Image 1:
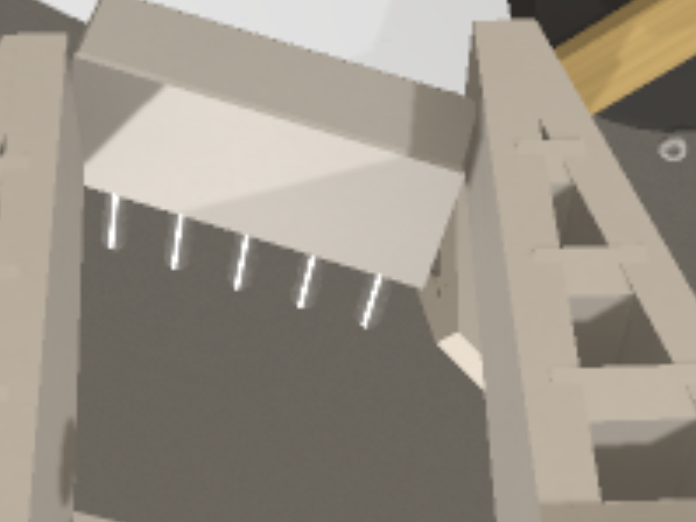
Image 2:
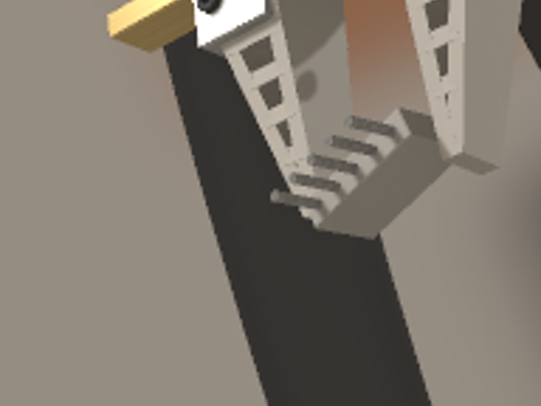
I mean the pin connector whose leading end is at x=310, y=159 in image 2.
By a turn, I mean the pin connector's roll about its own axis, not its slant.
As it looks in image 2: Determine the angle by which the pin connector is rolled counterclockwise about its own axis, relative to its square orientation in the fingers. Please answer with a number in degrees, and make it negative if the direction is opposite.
17.3

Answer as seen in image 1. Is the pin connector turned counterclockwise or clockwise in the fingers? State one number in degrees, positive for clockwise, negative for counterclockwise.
17.3

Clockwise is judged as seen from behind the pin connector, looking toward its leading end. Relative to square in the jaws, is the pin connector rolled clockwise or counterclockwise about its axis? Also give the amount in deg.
Clockwise, 17.3°

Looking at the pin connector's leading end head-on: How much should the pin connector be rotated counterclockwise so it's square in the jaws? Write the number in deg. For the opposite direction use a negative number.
-17.3

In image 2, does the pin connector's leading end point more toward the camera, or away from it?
Toward
